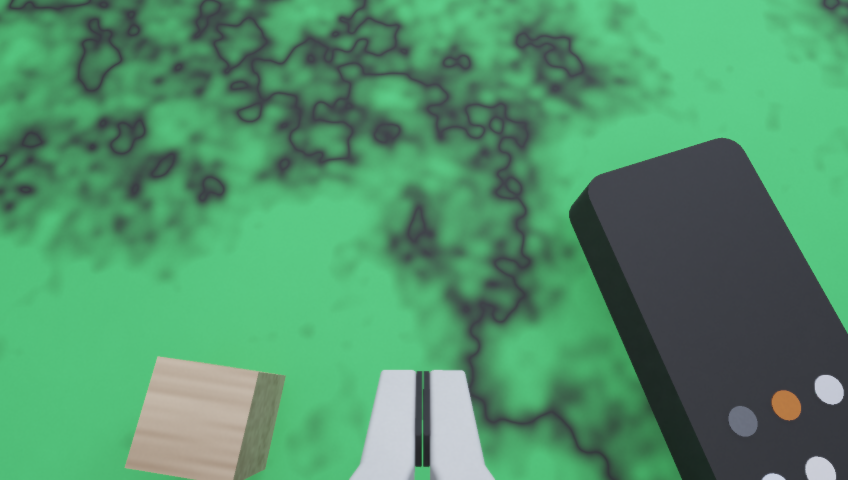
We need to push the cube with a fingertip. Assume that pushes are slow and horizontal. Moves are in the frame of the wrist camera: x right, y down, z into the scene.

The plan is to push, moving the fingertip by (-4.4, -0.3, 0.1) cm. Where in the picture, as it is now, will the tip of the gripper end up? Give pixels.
(246, 373)

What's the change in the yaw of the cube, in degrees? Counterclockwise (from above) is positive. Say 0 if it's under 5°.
14
